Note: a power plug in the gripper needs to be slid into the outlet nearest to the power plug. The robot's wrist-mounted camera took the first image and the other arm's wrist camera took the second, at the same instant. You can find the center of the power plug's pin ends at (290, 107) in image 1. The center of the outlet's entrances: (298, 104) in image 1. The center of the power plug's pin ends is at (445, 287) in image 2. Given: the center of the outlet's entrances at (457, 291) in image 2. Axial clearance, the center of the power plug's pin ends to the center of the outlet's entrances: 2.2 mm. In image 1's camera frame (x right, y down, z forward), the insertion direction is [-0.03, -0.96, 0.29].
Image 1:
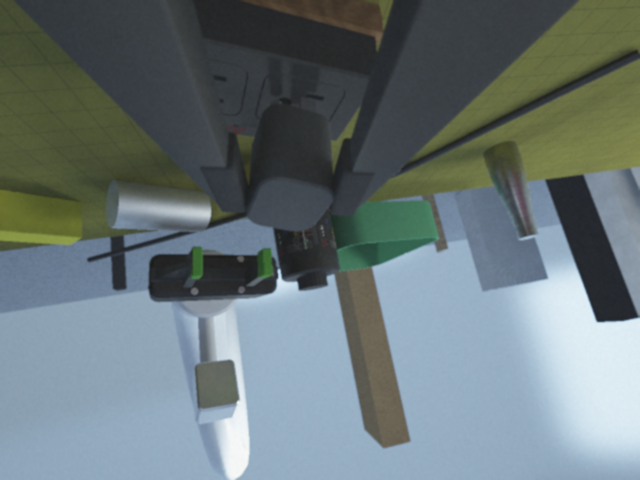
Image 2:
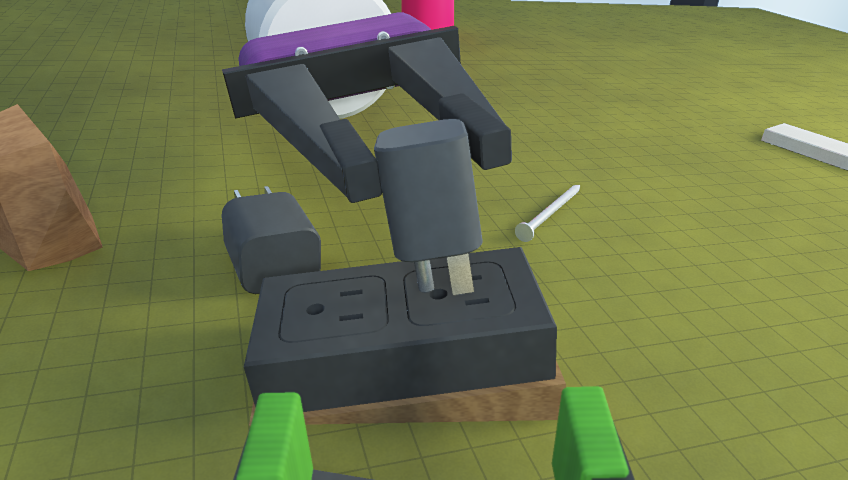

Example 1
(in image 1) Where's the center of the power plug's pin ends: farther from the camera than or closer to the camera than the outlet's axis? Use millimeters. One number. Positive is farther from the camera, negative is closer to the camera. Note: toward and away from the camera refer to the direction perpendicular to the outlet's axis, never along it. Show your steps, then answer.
Image 1: tip at (290, 107), outlet at (298, 104)
Image 2: tip at (445, 287), outlet at (457, 291)
Let g be the gap along the axis, d the offset away from image 1's camera, and s the offset to the right in image 1
s ≈ -3.3 mm
In image 1 it looks 1.1 mm out along the axis: 0.79 g + 0.61 d + 0.01 s = 1.1
In image 2 it looks 1.6 mm out along the axis: 0.82 g - 0.54 d + 0.21 s = 1.6
Solving: g = 2.2 mm, d = -1.0 mm
So: -1.0

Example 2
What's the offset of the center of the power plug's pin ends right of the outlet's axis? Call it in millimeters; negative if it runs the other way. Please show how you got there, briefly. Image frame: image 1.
Tip at (290, 107), outlet at (298, 104)
Gap along the axis ≈ 2.2 mm
Pushed straight in, it lands at (290, 103)
Its miss has a component of 8.2 px left
Scale that way ≈ 2.45 px/mm
Offset = 8.2 / 2.45 = 3.3 mm
So: -3.3

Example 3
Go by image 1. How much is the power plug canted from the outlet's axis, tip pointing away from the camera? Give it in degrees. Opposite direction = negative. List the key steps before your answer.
If it were straight, the power plug would be seen about 53° from end-on
It's seen about 42° from end-on
Its back end leans 53 - 42 = 11° closer to the camera, so its tip points farther from the camera
So: +11
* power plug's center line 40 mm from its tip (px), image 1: (289, 188)
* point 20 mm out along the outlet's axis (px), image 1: (299, 147)
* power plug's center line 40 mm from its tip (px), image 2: (424, 161)
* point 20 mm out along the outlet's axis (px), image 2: (453, 236)
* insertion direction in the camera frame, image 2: [0.08, 0.86, 0.50]
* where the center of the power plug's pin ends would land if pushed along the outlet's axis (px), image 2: (446, 292)
